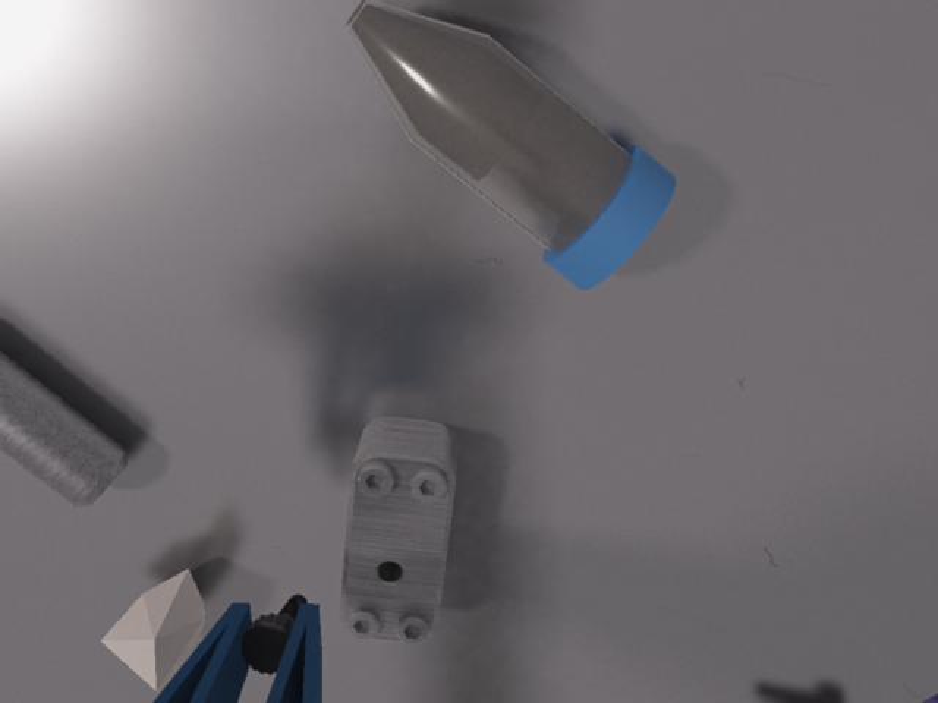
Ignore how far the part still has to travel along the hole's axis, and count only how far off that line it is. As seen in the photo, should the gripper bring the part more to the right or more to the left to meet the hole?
It should bring it more to the right.
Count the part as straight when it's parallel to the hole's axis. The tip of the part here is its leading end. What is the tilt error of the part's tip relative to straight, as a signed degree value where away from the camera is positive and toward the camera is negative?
+13.3°
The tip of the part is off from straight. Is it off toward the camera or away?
away
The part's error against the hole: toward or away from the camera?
Away
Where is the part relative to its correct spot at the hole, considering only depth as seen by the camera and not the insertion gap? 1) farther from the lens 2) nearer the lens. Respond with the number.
1
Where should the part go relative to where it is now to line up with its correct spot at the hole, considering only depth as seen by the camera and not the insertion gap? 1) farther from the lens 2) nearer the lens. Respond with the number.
2
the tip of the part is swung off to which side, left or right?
right
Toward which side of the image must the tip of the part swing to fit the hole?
Left
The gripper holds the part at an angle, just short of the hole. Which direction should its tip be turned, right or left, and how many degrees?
Left, 6.5 degrees
